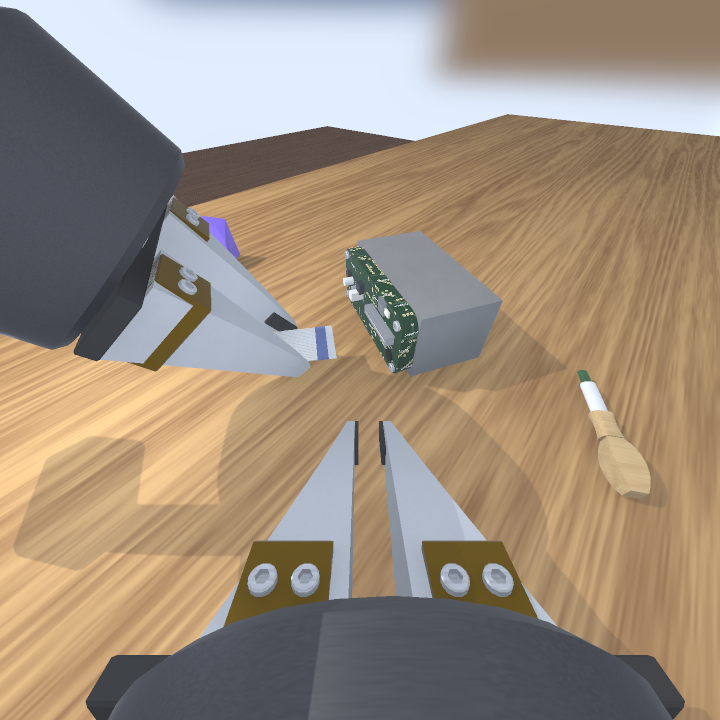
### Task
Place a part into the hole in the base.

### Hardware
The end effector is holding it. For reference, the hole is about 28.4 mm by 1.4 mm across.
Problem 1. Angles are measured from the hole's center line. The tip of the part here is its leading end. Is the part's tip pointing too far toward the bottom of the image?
Yes
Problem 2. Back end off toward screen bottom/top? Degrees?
Toward screen top, 7°
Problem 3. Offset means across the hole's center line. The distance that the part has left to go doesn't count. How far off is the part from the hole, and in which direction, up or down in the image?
4 mm down
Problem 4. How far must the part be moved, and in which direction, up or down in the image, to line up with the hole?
4 mm up
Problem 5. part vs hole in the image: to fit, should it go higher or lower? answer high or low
high
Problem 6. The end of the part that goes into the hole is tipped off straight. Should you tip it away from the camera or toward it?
away
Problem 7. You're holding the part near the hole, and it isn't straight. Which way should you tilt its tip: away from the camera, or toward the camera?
away
